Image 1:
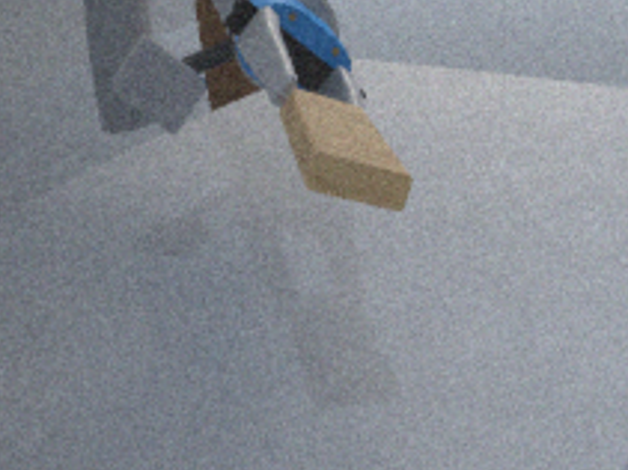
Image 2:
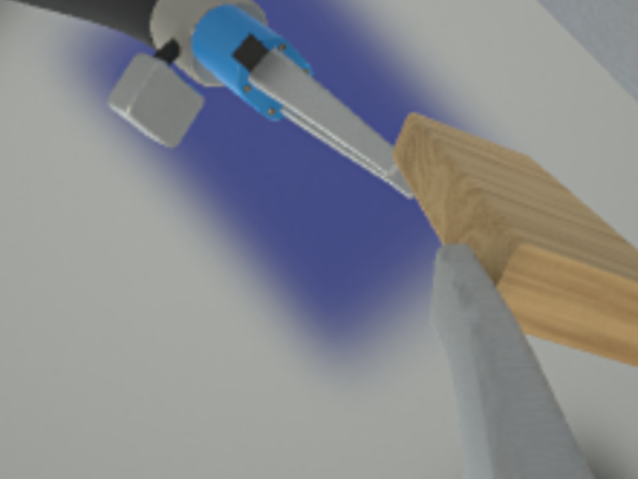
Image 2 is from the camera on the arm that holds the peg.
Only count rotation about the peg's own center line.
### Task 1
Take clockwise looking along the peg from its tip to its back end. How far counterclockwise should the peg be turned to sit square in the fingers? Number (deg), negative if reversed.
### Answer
-19

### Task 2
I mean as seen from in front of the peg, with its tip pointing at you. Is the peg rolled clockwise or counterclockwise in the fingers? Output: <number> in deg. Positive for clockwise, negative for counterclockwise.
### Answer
-19
